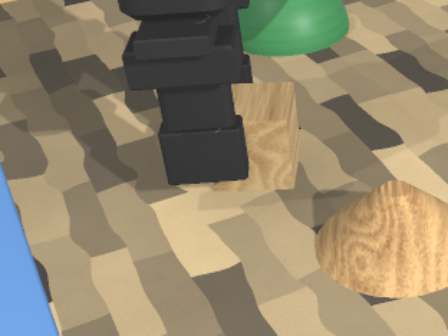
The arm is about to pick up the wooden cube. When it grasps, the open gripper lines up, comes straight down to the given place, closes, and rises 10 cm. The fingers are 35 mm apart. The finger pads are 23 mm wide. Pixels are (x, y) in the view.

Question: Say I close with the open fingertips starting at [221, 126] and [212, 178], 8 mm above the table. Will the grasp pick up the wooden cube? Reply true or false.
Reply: true
